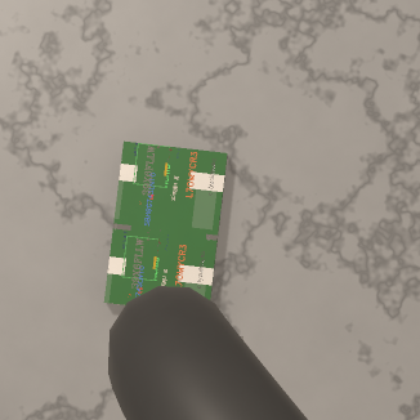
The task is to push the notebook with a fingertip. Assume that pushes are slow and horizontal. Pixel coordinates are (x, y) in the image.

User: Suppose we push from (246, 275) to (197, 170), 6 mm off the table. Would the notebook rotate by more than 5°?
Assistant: Yes
